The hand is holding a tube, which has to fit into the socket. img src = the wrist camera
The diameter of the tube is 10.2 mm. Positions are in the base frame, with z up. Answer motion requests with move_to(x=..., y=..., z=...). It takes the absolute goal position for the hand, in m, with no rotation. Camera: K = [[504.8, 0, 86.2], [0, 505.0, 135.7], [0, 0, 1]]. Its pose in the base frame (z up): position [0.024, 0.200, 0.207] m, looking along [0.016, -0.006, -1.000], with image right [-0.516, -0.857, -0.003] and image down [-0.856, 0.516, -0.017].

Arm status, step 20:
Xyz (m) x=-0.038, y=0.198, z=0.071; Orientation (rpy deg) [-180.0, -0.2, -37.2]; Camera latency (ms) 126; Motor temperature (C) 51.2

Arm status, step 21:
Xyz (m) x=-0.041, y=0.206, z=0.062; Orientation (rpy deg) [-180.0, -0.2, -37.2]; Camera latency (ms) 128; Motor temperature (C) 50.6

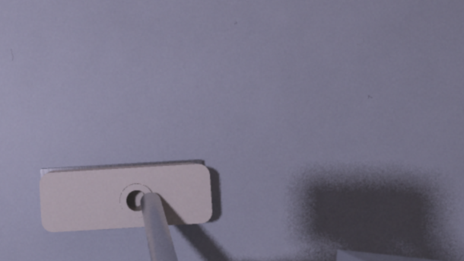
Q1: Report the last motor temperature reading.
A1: 50.6 C

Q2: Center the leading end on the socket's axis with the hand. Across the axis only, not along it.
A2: move_to(x=-0.037, y=0.211, z=0.062)
